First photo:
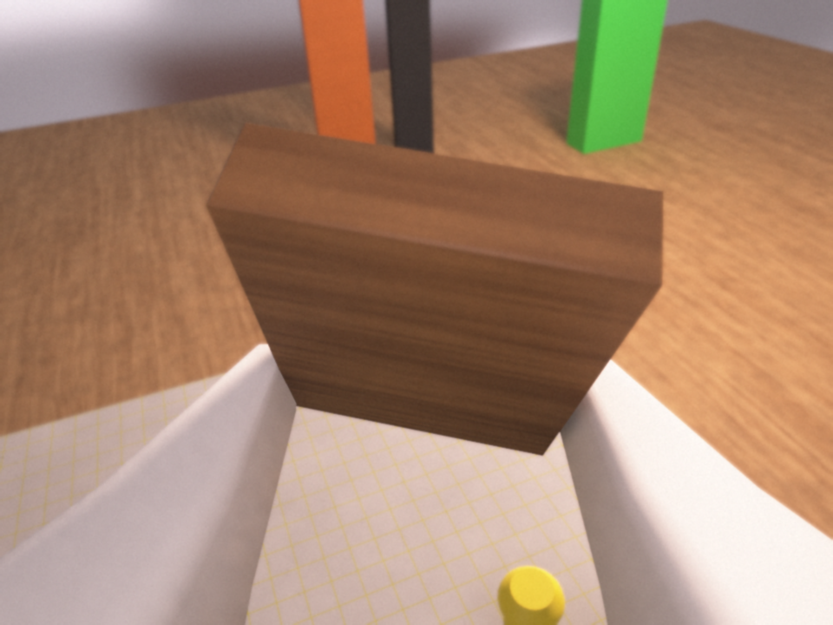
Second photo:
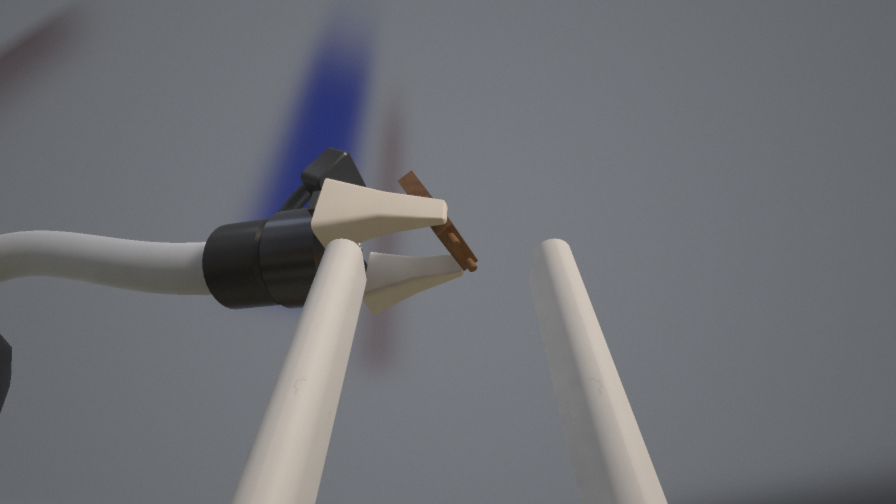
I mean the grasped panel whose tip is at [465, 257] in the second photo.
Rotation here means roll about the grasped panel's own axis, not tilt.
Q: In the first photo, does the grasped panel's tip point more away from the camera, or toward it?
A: Away
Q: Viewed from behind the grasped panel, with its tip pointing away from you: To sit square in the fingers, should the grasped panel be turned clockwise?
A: No
